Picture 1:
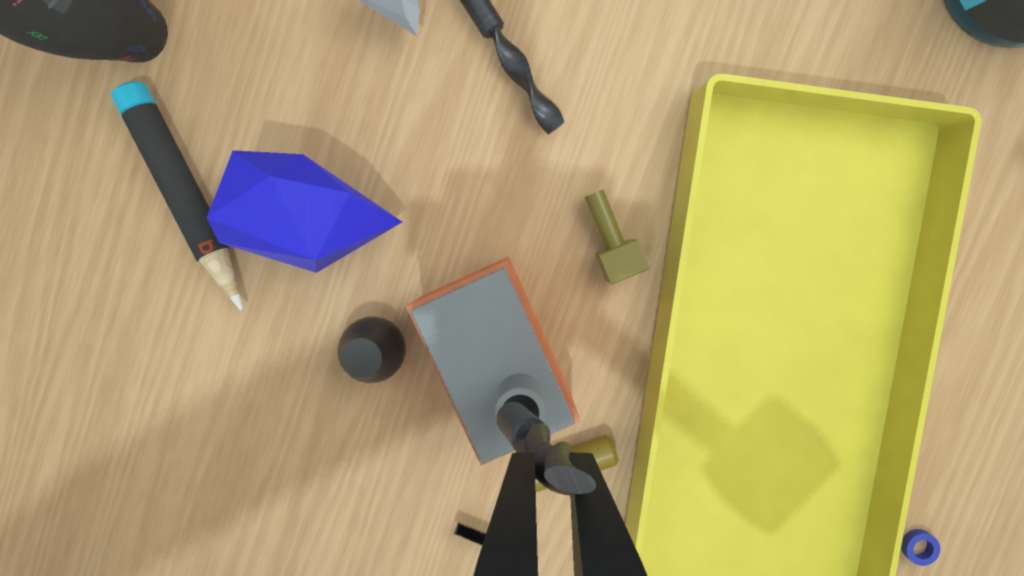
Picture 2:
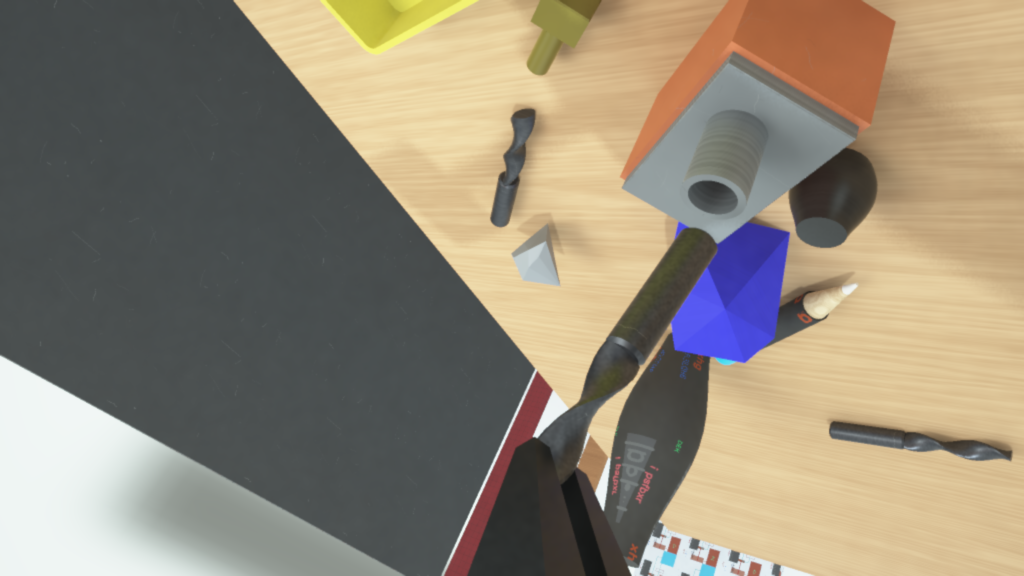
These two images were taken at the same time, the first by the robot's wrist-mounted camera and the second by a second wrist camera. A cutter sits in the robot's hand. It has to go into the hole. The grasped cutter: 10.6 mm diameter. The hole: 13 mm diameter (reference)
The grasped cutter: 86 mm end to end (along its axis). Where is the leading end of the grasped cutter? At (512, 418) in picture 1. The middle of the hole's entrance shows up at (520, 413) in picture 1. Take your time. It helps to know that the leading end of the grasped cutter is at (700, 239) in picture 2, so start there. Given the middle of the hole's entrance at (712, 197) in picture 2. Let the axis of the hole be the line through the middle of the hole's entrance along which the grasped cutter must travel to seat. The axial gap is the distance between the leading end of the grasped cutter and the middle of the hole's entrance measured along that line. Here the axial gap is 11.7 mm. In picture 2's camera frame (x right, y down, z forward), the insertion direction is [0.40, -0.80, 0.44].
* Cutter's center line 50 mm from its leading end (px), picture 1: (538, 446)
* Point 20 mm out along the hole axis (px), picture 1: (520, 431)
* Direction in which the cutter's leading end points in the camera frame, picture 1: [-0.13, 0.06, 0.99]
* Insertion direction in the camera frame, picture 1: [0.00, -0.08, 1.00]
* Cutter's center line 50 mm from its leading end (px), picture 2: (597, 392)
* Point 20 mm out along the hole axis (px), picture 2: (690, 257)
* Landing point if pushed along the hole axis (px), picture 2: (712, 205)
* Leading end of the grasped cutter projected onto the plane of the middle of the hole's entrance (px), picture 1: (512, 408)

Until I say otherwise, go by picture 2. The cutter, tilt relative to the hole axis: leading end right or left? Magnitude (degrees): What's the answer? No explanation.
Right, 11.3°

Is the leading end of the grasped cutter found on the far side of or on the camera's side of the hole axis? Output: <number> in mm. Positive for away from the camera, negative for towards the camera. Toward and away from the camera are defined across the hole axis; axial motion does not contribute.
+3.0

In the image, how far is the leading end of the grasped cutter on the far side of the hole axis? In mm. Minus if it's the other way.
+3.0

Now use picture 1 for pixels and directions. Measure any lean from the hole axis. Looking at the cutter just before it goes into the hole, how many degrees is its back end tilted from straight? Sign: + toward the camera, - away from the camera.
+8.1°
